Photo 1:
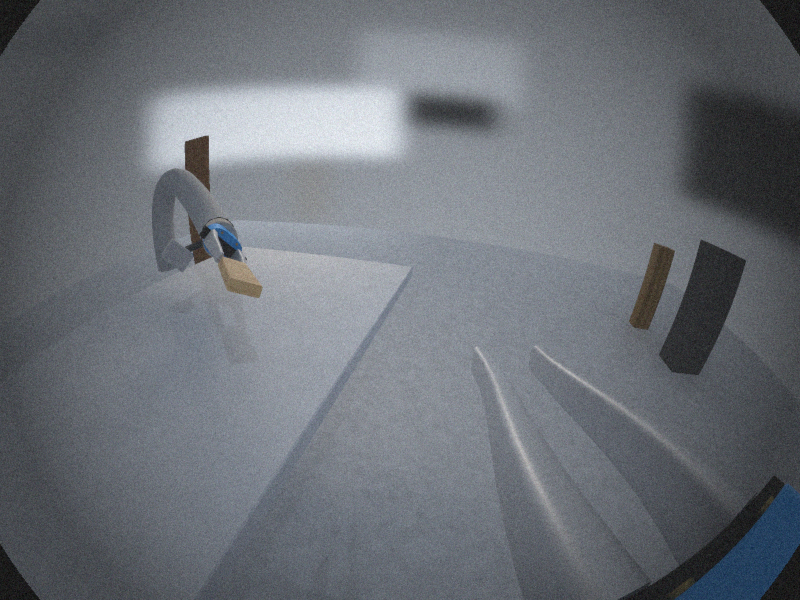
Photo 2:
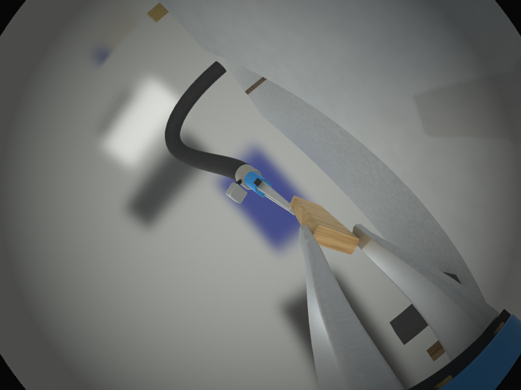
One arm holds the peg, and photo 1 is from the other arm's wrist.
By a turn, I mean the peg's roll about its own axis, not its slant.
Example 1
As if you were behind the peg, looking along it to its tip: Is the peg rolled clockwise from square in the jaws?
yes
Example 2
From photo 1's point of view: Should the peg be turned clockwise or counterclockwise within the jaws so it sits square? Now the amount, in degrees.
clockwise, 19 deg
